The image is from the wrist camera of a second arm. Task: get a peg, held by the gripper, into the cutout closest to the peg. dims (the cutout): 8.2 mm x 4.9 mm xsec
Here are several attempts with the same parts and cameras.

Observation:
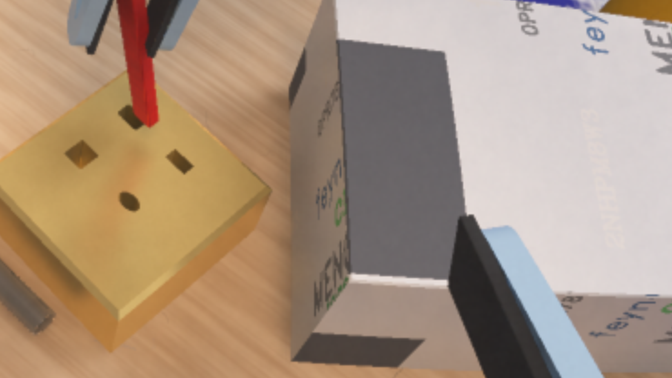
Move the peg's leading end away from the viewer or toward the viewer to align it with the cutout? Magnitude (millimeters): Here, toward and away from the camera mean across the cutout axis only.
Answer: 5 mm away
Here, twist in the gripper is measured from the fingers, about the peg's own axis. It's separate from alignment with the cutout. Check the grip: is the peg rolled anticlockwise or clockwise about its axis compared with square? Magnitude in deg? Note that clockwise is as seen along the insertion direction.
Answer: 33° anticlockwise

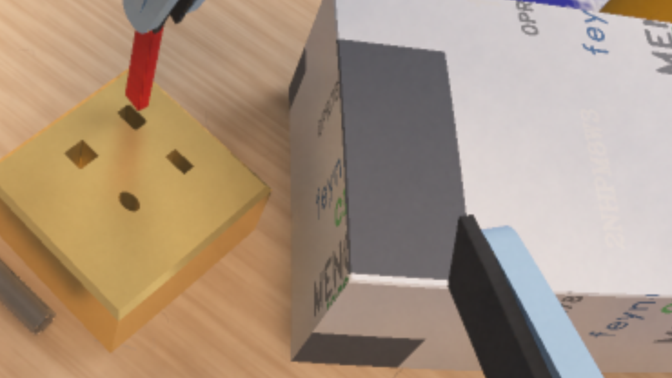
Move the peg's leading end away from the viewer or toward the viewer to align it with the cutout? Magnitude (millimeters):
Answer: 2 mm toward
